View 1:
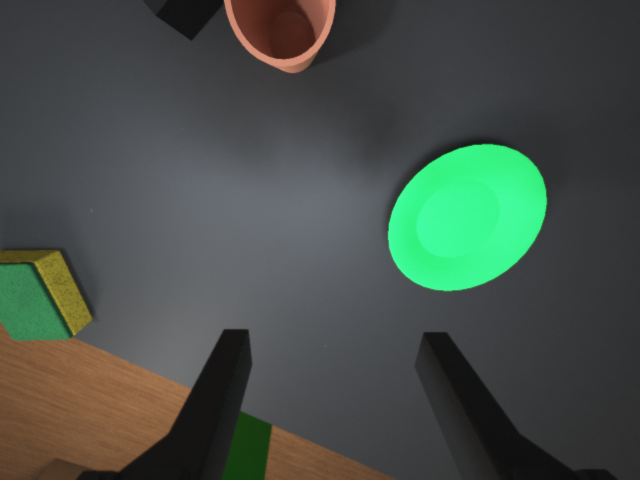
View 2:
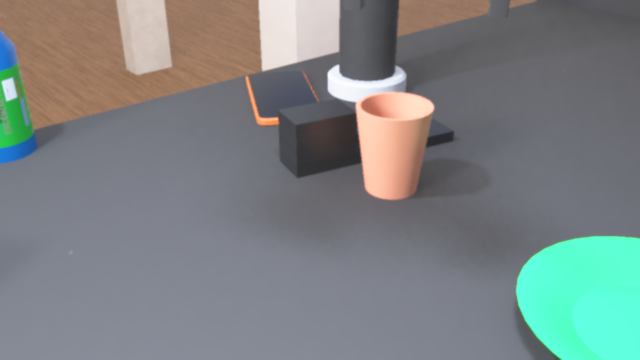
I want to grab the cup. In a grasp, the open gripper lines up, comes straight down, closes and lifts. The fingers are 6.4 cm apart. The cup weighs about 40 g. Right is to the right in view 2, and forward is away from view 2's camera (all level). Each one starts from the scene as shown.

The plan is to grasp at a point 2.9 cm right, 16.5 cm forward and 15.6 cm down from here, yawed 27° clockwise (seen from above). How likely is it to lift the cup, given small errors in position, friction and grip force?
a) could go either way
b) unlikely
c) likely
b

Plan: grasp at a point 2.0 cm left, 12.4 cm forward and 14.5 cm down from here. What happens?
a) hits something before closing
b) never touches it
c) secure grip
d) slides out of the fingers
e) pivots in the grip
a

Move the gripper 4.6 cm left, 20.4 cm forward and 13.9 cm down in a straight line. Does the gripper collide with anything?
Yes.

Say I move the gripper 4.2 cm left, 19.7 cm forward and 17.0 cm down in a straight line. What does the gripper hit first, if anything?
The cup

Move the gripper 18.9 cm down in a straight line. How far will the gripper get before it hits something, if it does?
About 18.3 cm
